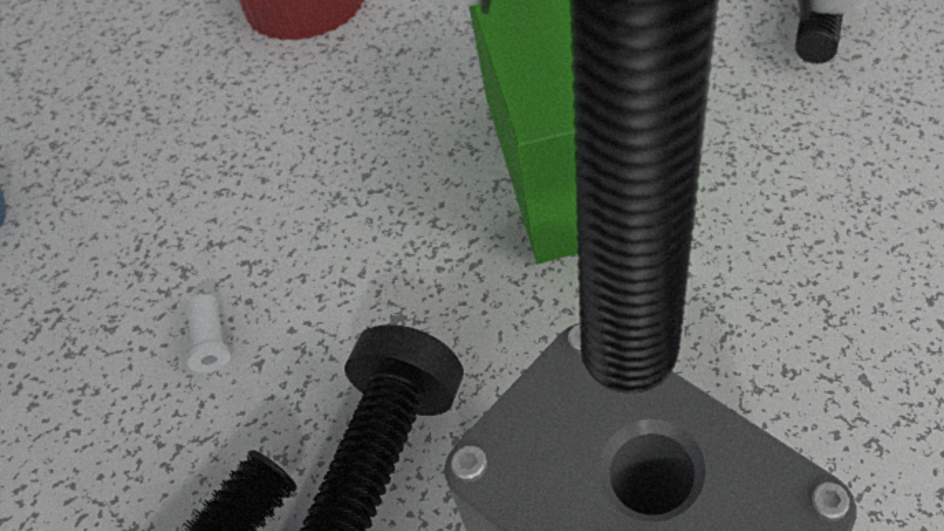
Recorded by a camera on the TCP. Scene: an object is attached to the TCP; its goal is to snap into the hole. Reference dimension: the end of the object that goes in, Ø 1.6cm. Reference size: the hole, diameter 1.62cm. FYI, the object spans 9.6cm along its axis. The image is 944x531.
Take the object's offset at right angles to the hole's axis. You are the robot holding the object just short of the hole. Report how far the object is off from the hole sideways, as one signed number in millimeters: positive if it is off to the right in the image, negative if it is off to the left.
-3.3 mm
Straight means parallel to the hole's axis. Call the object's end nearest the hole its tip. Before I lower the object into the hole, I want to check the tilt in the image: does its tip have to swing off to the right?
Yes
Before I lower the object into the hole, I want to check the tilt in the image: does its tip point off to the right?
No
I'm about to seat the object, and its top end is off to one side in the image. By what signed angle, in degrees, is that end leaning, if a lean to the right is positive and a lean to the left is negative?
2.6°
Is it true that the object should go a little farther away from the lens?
No
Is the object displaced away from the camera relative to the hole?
Yes
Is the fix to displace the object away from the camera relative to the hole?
No
